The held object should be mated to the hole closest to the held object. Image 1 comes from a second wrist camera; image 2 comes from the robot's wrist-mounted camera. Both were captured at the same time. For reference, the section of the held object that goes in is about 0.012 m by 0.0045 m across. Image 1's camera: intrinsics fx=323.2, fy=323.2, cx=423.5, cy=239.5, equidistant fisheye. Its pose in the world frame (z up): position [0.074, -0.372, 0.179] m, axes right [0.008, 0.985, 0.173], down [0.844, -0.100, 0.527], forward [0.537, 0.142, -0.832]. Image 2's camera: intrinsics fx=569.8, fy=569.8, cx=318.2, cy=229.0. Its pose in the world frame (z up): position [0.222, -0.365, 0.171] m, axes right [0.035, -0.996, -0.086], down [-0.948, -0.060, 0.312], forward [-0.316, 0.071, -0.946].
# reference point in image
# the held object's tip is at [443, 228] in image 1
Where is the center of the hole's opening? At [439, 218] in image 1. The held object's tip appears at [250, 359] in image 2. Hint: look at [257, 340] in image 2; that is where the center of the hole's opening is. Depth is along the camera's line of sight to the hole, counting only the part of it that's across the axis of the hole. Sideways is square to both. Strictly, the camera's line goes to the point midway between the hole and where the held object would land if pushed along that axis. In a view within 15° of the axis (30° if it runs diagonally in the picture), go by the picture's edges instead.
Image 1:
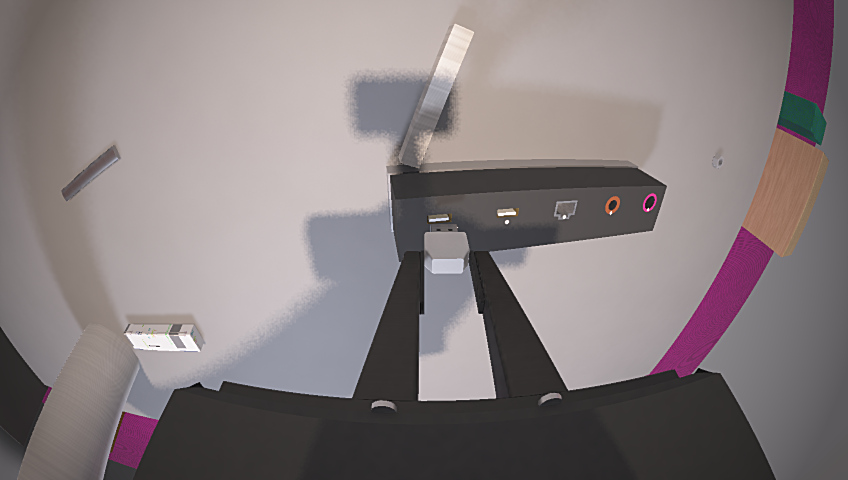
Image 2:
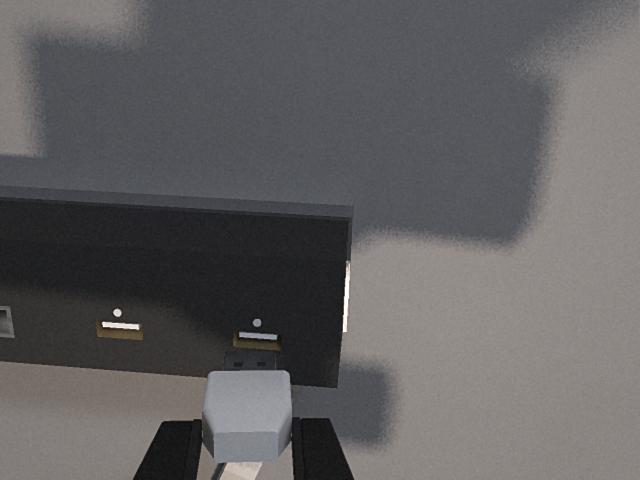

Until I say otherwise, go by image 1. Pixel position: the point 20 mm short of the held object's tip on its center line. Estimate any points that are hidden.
[446, 251]
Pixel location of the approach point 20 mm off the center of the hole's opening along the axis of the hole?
[449, 240]
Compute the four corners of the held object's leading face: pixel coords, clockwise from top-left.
[430, 223], [456, 223], [456, 232], [430, 232]
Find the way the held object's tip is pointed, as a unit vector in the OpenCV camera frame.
[0.00, -0.52, 0.86]
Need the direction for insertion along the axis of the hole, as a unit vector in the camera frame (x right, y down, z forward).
[-0.17, -0.53, 0.83]
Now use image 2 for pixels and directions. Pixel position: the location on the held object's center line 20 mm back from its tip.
[247, 412]
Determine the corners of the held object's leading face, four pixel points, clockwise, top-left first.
[224, 351], [275, 350], [275, 366], [225, 367]
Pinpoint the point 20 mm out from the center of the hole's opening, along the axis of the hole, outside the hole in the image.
[240, 385]
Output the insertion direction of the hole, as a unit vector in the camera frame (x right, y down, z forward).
[0.09, -0.31, 0.95]
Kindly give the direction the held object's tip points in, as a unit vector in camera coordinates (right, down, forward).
[-0.09, -0.34, 0.94]
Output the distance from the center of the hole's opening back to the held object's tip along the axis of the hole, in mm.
8.9
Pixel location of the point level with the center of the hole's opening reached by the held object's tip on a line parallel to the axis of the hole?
[257, 340]
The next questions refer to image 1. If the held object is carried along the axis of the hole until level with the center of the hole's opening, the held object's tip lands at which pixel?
[439, 218]
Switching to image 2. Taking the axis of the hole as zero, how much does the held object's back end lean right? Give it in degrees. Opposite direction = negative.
10
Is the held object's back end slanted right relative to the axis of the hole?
yes
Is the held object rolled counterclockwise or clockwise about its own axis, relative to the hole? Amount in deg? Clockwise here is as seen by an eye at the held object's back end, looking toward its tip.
1 deg clockwise
